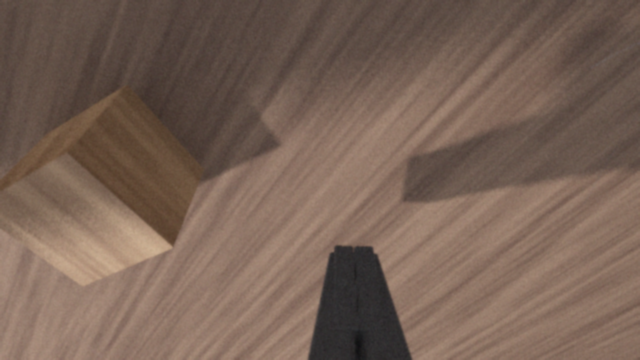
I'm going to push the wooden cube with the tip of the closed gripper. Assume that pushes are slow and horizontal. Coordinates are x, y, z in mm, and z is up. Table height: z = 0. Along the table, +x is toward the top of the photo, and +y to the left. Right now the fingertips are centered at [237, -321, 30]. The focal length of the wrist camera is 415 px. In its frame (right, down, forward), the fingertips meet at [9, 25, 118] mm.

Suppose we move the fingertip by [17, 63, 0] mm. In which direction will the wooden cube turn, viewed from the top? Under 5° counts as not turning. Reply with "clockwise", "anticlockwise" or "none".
none

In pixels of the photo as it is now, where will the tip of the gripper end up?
[116, 221]

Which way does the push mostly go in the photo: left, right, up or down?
left
